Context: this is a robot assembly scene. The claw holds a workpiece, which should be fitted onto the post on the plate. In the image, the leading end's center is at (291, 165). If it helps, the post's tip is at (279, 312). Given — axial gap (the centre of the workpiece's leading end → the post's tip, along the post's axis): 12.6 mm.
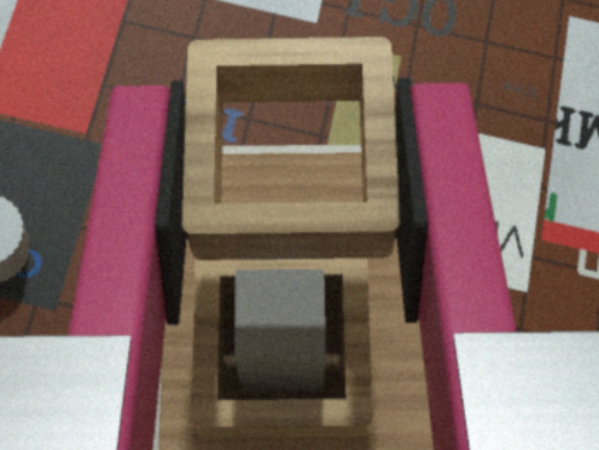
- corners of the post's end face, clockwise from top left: (235, 269), (323, 268), (325, 356), (234, 357)
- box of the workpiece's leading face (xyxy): [191, 75, 393, 261]
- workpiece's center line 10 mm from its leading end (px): (290, 140)
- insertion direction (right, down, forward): [0.01, 0.39, 0.92]
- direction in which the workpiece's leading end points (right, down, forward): [0.02, 0.39, 0.92]
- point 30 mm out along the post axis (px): (276, 256)
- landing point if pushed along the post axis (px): (292, 193)
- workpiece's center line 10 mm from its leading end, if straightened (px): (291, 140)

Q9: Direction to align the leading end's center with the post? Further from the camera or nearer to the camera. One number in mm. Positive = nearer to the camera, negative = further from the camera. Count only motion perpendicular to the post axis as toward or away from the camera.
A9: 19.5

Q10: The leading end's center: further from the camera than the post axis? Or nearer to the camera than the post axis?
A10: further
